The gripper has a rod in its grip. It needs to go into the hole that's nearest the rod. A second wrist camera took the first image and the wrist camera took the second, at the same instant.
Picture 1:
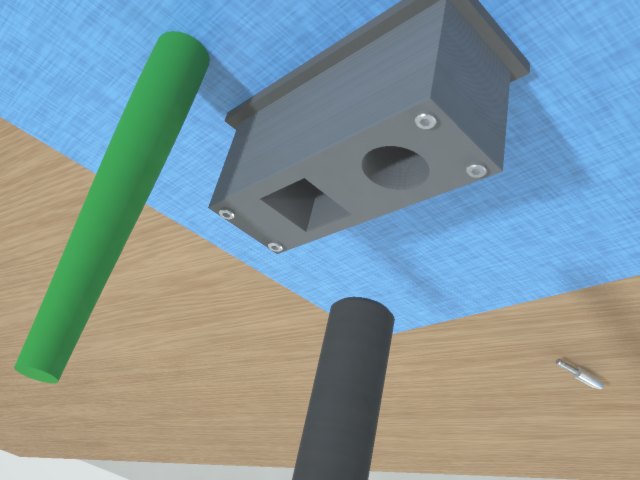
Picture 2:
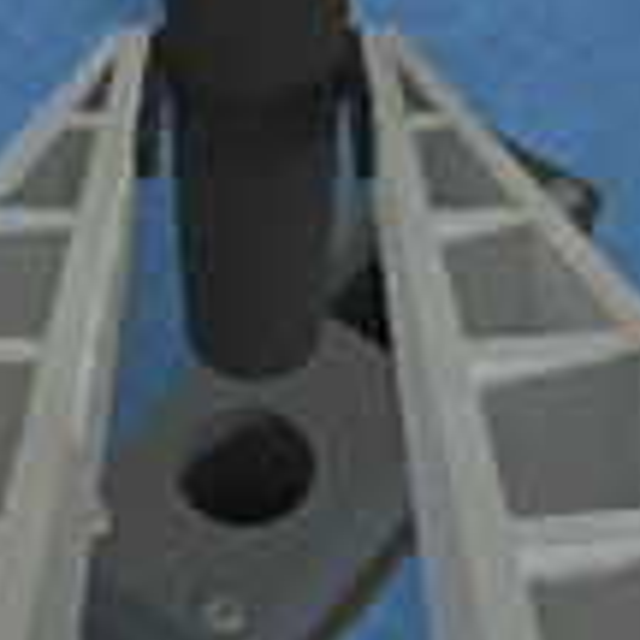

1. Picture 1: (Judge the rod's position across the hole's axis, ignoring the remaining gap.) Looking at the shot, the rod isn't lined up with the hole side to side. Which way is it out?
Left
